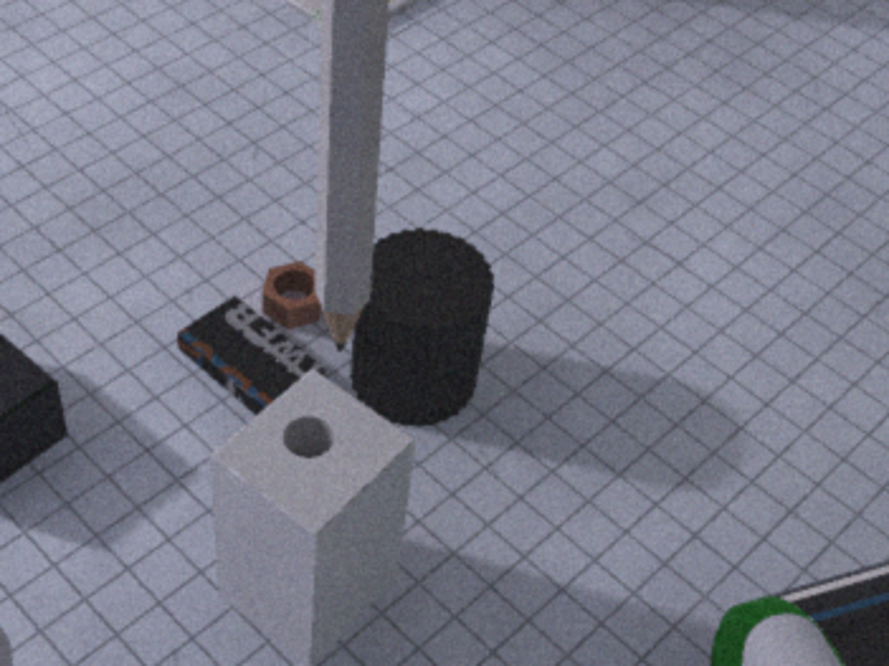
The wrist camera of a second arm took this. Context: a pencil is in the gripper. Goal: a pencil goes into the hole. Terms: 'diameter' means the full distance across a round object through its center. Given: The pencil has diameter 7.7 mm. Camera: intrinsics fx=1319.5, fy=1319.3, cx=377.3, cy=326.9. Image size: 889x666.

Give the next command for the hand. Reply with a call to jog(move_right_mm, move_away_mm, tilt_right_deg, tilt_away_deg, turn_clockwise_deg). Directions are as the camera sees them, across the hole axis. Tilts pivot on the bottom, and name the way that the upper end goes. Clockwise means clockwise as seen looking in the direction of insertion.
jog(-4.2, 5.0, 1, -1, 0)
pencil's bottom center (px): (340, 350)
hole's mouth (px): (308, 436)
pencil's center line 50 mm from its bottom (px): (352, 66)
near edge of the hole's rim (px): (307, 457)
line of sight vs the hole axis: 37°
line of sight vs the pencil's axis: 41°
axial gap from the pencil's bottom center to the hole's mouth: 27.9 mm
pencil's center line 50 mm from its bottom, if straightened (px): (357, 70)
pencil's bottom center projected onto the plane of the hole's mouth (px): (333, 463)
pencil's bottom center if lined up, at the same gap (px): (312, 322)
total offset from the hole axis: 6.5 mm
